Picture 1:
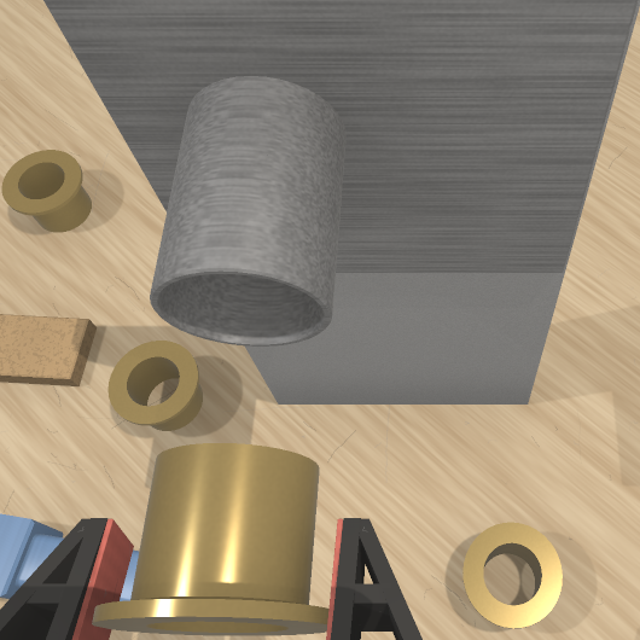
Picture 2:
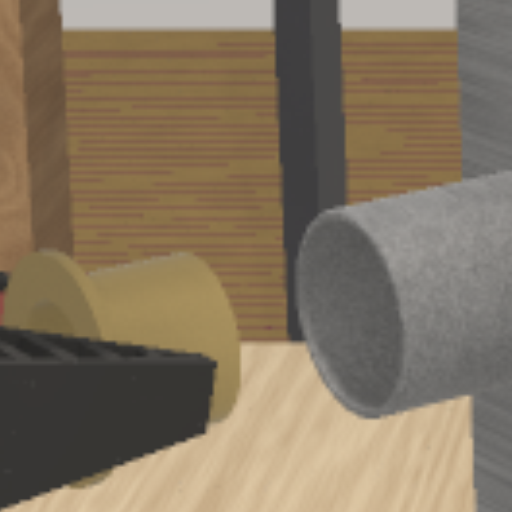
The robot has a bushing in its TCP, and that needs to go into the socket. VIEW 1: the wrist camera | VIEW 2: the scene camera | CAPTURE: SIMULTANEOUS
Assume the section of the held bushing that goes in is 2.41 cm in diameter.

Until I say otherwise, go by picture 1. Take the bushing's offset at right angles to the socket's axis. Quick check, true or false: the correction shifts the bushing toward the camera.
False
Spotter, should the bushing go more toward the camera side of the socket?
No
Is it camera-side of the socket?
Yes.
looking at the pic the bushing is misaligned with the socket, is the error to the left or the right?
to the right
